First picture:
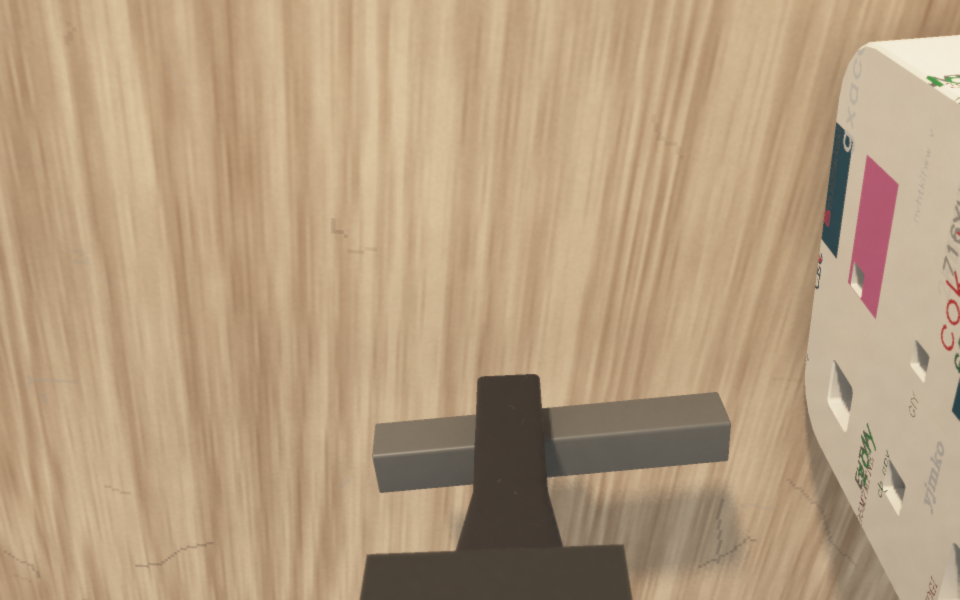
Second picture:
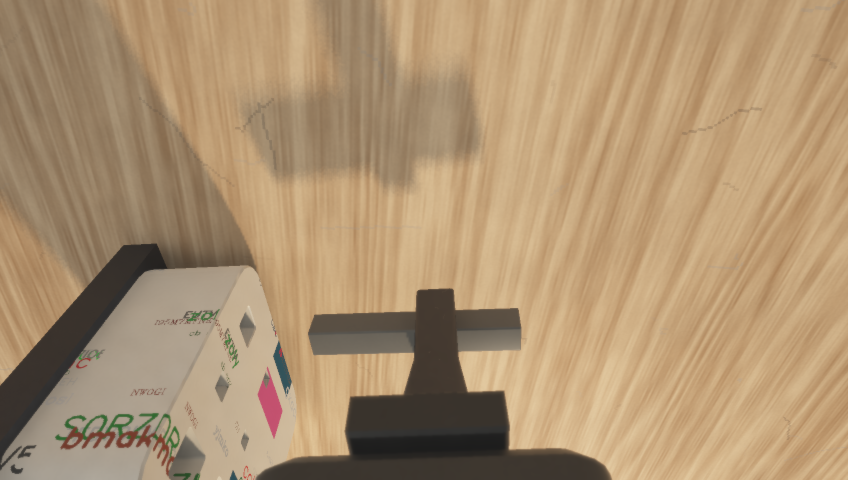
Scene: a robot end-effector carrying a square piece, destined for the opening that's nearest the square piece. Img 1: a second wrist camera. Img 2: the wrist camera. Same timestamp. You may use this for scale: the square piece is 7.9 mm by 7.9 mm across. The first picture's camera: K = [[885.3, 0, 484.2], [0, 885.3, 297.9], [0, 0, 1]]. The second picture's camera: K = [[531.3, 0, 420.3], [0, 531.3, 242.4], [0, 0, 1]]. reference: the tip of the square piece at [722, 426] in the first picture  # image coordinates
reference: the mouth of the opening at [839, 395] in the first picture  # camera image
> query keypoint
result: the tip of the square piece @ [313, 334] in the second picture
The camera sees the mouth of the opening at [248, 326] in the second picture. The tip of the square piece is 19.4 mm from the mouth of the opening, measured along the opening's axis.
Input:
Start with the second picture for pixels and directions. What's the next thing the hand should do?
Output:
Shift the square piece 2.8 mm up in the image and 4.0 mm away from the camera. Then push it straight in.
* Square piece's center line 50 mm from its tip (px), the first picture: [400, 456]
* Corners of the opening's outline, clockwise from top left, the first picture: [833, 359], [852, 390], [845, 432], [827, 400]
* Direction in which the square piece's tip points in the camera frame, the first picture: [1.00, -0.09, -0.02]
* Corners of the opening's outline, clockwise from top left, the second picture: [248, 305], [256, 327], [247, 348], [239, 325]
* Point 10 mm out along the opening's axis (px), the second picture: [283, 325]
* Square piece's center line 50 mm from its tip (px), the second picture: [505, 329]
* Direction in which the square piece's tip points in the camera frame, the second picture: [-0.99, 0.04, 0.10]
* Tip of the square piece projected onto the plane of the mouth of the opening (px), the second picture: [242, 337]
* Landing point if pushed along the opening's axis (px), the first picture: [850, 417]
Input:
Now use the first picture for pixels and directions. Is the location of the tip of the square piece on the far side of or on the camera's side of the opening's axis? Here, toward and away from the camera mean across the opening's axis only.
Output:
Camera's side
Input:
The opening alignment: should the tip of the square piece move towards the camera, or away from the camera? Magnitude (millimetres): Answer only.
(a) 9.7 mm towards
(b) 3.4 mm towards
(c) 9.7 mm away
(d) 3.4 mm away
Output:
d
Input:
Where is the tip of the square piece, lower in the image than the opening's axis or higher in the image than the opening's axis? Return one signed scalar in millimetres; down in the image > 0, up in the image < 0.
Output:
3.5
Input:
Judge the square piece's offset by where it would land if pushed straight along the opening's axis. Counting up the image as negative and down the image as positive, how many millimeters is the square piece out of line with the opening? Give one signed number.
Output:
+3.5 mm
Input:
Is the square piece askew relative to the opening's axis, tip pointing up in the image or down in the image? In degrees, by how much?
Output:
Up, 1.5°
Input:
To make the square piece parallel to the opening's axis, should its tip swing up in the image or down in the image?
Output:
Down
